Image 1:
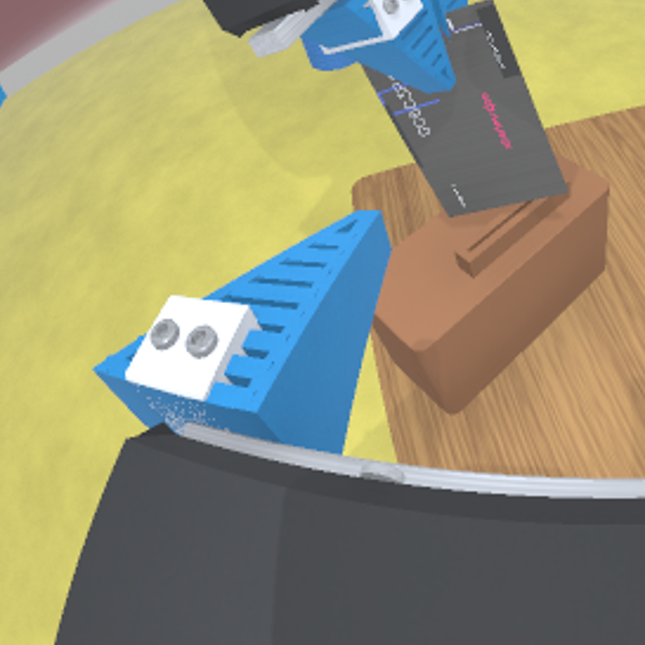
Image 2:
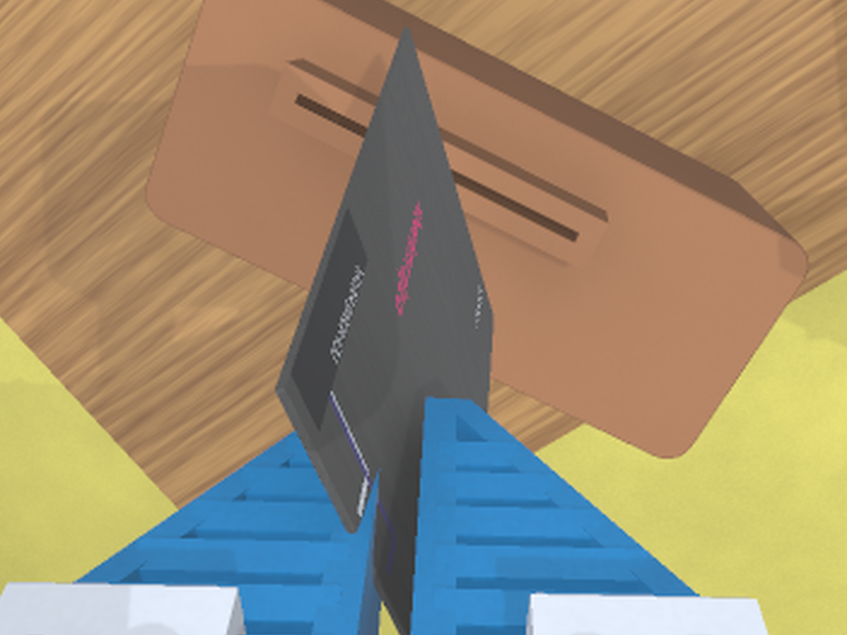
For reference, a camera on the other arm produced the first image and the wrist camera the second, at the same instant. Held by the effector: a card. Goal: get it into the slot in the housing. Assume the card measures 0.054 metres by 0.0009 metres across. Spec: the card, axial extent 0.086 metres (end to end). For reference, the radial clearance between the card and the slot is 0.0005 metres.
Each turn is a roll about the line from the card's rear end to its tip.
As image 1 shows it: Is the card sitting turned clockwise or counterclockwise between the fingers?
Counterclockwise
